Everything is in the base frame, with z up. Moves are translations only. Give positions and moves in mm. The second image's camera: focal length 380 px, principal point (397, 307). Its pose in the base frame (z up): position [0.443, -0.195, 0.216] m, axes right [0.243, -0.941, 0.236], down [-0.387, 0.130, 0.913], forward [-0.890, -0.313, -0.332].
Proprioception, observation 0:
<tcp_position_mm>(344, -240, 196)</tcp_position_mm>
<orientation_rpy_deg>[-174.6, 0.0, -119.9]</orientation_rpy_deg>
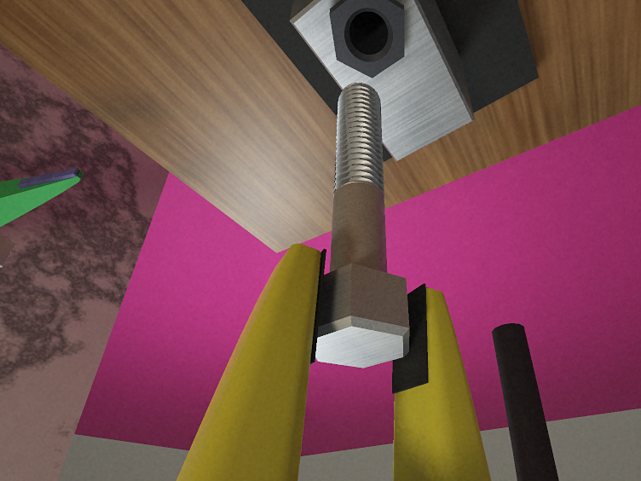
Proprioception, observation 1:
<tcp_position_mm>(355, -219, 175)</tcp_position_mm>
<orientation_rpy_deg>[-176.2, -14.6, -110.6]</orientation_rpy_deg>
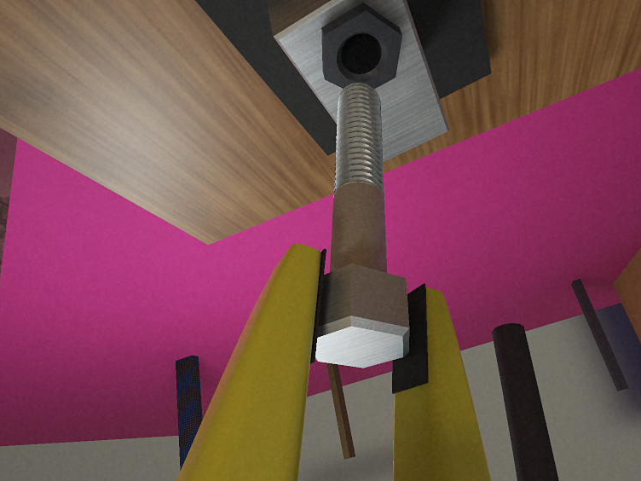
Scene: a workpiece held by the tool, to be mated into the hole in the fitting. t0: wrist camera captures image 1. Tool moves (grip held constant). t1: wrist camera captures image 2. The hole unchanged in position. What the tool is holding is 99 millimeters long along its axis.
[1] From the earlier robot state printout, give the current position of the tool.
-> (355, -219, 175)

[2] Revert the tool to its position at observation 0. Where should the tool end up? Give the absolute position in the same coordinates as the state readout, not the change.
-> (344, -240, 196)
